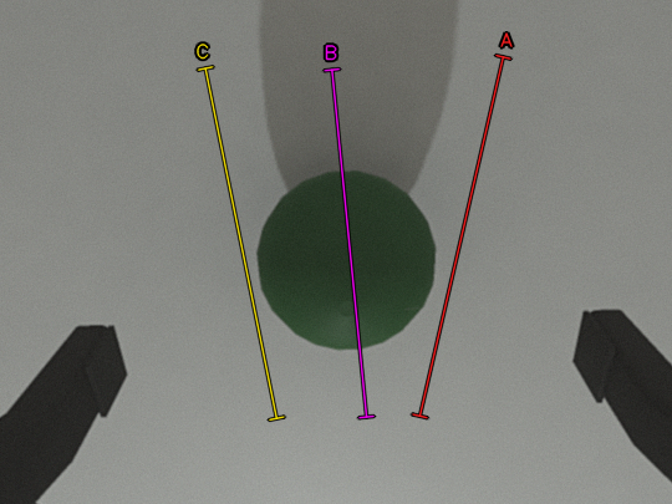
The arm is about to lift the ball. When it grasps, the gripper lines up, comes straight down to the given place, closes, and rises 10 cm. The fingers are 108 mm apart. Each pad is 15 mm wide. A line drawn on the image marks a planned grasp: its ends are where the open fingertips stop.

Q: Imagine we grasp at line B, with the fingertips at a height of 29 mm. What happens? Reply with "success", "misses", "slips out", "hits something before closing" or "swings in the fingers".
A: success
